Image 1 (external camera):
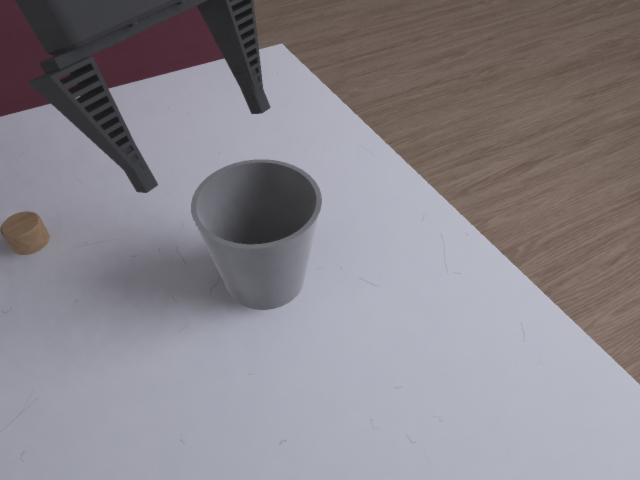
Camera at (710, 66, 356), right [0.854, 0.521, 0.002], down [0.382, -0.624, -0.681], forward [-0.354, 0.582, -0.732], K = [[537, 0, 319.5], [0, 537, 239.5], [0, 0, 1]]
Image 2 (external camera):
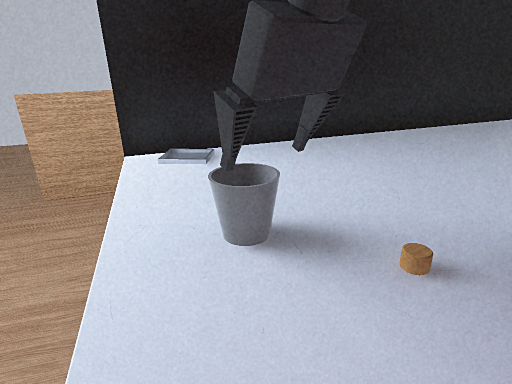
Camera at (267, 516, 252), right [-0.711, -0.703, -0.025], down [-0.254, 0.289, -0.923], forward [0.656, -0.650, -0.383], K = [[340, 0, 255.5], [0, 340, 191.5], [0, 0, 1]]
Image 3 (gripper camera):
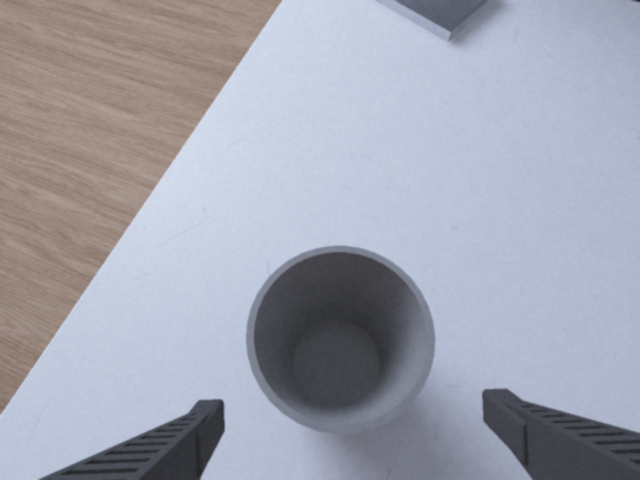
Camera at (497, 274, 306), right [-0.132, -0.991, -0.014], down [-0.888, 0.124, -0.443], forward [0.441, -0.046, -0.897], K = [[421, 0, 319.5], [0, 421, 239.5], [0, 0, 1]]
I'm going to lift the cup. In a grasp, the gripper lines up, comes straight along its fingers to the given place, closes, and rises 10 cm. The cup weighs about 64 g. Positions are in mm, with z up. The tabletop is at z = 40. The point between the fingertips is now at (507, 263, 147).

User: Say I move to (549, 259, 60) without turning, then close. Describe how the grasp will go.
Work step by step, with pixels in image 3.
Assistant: Open fingertips: (262, 347) and (417, 341)
Their height above the table: 20 mm
Way in: clear.
The fingers overlap it by 68 mm from their tips.
Width at the pads: 78 mm
Once gripped, the pads press on it about 10° from head-on.
Weight: about 64 g
Center of mass: (337, 350)
The pads can hold that.
Answer: It's held firmly, and lifts cleanly.
